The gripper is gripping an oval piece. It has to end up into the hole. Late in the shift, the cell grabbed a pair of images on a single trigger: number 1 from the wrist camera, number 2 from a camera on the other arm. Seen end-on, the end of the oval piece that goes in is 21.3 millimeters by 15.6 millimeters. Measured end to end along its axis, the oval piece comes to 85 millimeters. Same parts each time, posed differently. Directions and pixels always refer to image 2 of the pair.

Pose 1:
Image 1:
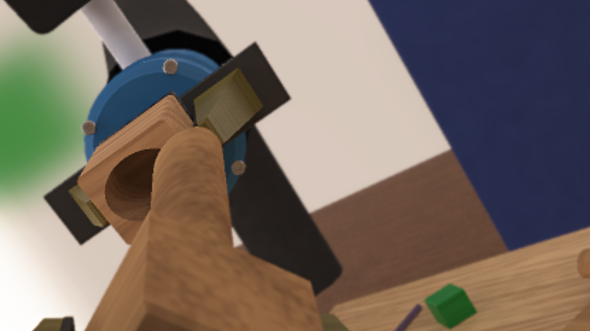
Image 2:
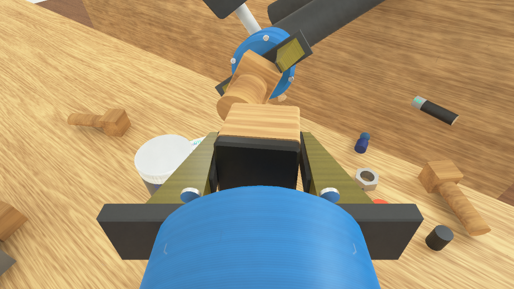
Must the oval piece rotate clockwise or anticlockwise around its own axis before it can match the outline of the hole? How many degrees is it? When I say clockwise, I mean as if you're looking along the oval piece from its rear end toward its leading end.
clockwise, 27°
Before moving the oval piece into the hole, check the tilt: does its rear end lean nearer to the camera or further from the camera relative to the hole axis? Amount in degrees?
further, 7°
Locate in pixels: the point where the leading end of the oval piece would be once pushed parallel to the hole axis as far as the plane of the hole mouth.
(231, 124)

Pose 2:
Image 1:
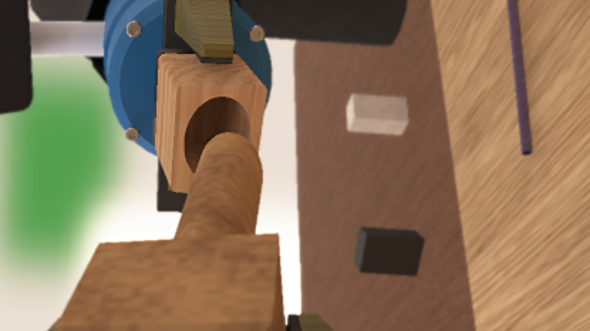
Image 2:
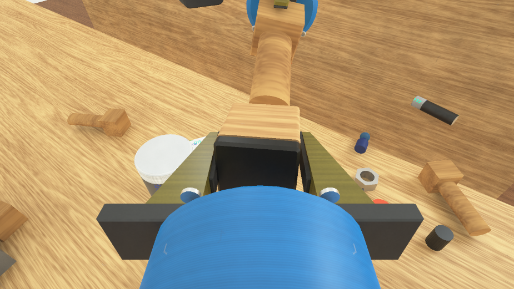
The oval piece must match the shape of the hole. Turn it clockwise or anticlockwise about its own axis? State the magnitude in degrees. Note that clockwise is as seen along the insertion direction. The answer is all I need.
clockwise, 12°
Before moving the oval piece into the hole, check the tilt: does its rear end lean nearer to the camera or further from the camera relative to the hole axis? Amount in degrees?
nearer, 20°
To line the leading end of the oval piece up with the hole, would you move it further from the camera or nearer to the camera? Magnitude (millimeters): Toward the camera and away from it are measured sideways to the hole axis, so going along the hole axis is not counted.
further, 1 mm
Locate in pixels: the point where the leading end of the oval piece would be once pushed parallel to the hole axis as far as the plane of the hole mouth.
(265, 125)

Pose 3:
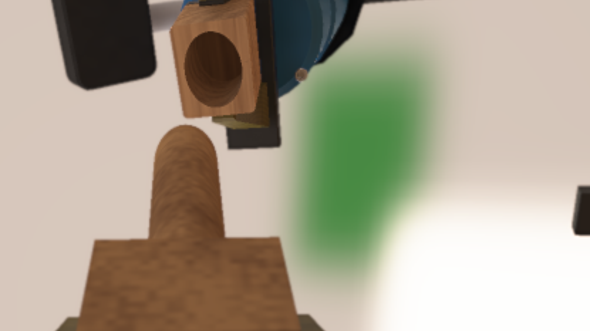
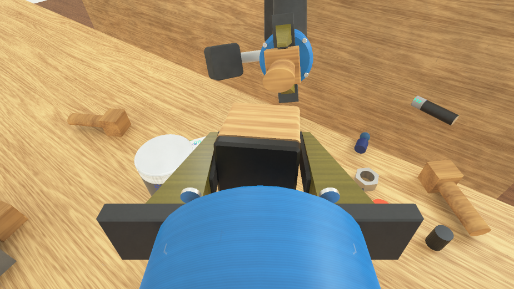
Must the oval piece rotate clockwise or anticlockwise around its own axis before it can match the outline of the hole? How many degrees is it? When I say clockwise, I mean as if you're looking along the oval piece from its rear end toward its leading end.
anticlockwise, 8°
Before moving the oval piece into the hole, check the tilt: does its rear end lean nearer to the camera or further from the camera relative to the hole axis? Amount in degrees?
further, 9°
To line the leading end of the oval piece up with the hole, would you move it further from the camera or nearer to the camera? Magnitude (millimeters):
nearer, 1 mm
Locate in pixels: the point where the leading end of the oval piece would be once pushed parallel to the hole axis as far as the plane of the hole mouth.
(270, 130)

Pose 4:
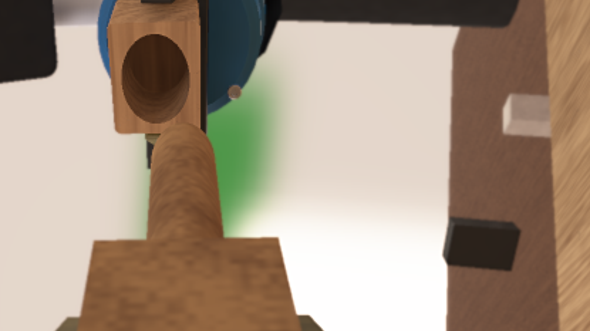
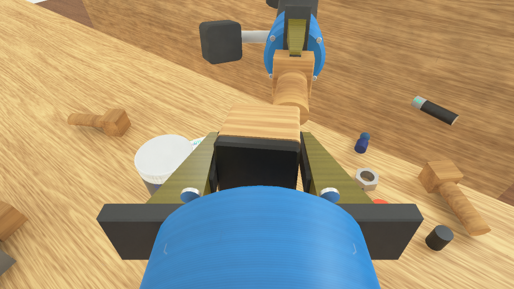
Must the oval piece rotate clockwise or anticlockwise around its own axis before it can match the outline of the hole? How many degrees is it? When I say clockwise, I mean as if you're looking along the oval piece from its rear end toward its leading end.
0°
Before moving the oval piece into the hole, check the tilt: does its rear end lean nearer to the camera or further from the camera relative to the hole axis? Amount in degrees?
0°
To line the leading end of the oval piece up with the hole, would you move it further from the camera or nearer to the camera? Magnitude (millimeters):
nearer, 7 mm
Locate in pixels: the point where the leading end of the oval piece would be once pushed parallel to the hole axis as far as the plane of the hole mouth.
(288, 143)

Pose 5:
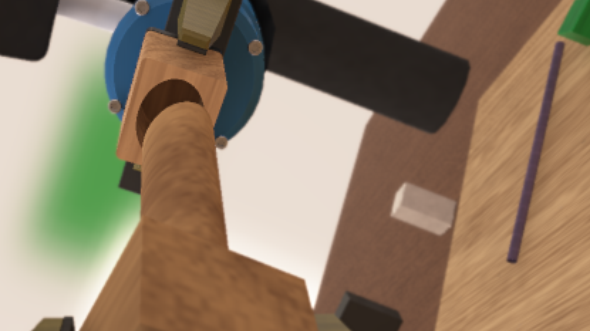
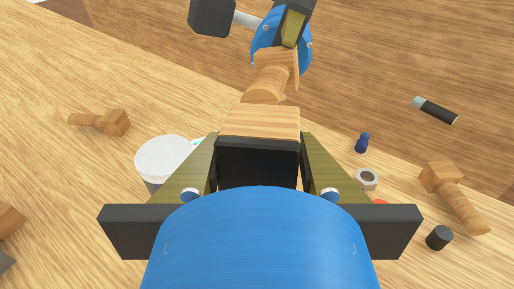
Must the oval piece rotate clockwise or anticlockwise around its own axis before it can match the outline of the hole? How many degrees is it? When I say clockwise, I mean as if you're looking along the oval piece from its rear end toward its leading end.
anticlockwise, 9°
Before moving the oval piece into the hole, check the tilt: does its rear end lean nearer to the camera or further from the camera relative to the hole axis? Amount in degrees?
further, 2°
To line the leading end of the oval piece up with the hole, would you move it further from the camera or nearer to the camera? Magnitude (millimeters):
nearer, 2 mm
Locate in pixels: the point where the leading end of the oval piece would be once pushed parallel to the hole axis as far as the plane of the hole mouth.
(251, 128)

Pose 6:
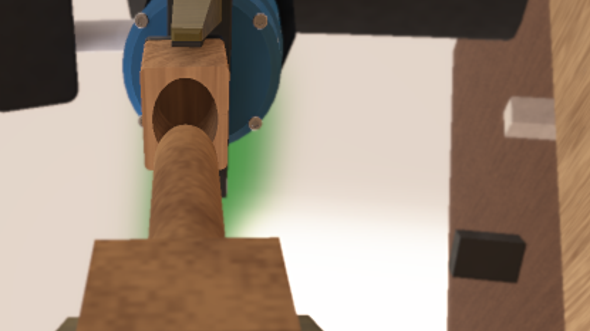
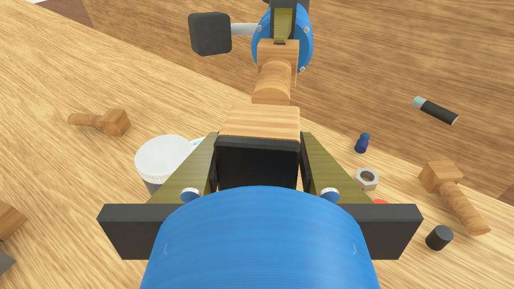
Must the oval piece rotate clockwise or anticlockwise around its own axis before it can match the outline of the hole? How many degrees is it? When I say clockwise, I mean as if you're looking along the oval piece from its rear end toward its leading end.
0°
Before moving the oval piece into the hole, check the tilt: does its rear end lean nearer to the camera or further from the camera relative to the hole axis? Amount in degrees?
0°
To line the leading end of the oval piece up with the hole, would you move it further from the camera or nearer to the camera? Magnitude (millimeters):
0 mm
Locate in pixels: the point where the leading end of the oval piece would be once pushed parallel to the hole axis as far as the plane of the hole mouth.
(264, 128)
